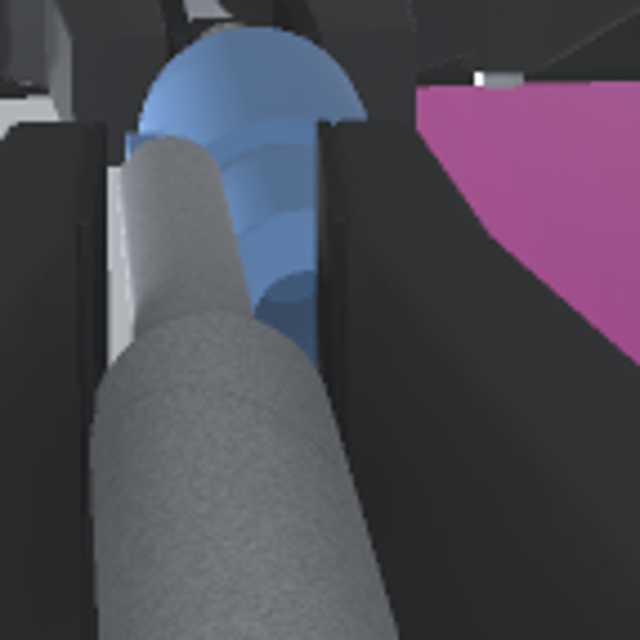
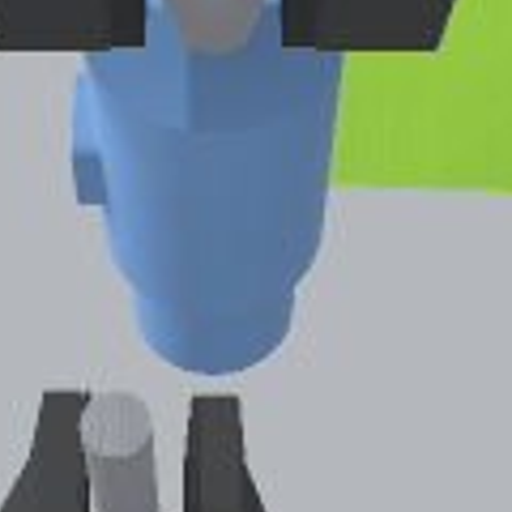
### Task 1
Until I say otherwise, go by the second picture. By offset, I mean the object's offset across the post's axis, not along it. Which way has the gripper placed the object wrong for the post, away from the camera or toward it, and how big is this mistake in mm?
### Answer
Away from the camera, 9.0 mm.
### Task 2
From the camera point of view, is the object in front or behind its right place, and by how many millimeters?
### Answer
Behind, 9.0 mm
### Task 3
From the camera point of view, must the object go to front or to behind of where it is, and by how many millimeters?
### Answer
To front, 9.0 mm
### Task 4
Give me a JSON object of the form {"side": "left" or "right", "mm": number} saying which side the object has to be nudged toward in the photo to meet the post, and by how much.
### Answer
{"side": "left", "mm": 8.8}
